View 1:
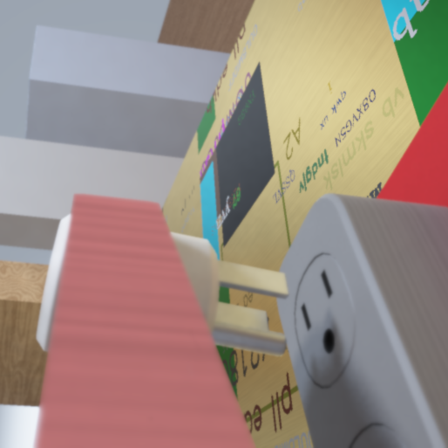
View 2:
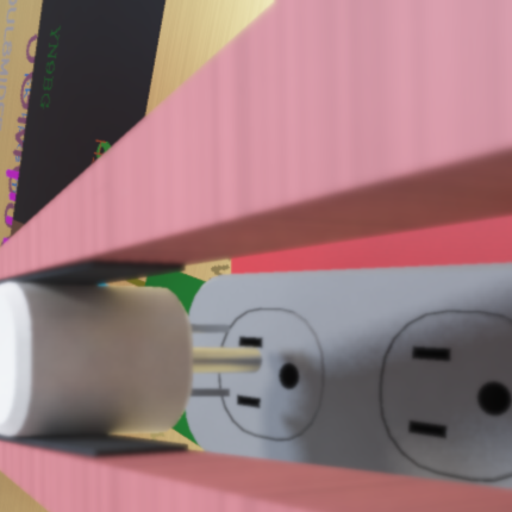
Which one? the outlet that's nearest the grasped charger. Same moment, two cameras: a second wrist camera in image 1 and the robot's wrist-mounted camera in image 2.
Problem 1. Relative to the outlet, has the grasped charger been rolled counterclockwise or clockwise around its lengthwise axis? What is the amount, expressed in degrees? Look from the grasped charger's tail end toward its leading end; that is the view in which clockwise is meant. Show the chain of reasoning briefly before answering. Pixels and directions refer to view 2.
Across its leading end, its midline runs from (237, 324) to (237, 396)
Matched to the outlet, that would run from (238, 324) to (235, 396)
So it's rolled about 4° counterclockwise
Final answer: 4° counterclockwise

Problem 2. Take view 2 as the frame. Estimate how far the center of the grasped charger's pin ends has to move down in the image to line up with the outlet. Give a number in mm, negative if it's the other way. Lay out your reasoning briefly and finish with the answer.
Leading end at (237, 360), outlet at (267, 373)
Gap along the axis ≈ 12.4 mm
Pushed straight in, it lands at (285, 359)
Its miss has a component of 13.7 px up in the image
Scale that way ≈ 4.88 px/mm
Offset = 13.7 / 4.88 = 2.8 mm
Final answer: 2.8

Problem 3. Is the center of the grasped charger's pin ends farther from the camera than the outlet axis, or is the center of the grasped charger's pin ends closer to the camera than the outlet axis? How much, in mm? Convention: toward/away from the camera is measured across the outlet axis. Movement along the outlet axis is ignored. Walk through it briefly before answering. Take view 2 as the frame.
View 2: leading end at (237, 360), outlet at (267, 373)
View 1: leading end at (279, 323), outlet at (321, 318)
Let g be the gap along the axis, d the offset away from view 2's camera, and s the offset downward in view 2
s ≈ -2.8 mm
In view 2 it looks 5.4 mm out along the axis: 0.72 g + 0.69 d + 0.01 s = 5.4
In view 1 it looks 1.8 mm across the axis (down is positive): -0.73 d + 0.68 s = 1.8
Solving: g = 12.4 mm, d = -5.1 mm
Final answer: 5.1 mm closer

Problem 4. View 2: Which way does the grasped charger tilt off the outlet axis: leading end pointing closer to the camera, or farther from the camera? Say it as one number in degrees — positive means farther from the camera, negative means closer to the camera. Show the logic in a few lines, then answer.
If it were straight, the grasped charger would be seen about 48° from end-on
It's seen about 55° from end-on
Its tail end leans 55 - 48 = 7° farther from the camera, so its leading end points closer to the camera
Final answer: -7
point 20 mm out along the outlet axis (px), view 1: (237, 311)
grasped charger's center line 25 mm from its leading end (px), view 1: (167, 301)
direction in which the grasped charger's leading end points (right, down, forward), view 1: [0.98, 0.20, 0.05]
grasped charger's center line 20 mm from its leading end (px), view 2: (145, 360)
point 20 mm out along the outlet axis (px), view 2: (189, 375)
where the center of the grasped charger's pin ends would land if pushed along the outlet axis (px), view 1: (333, 328)
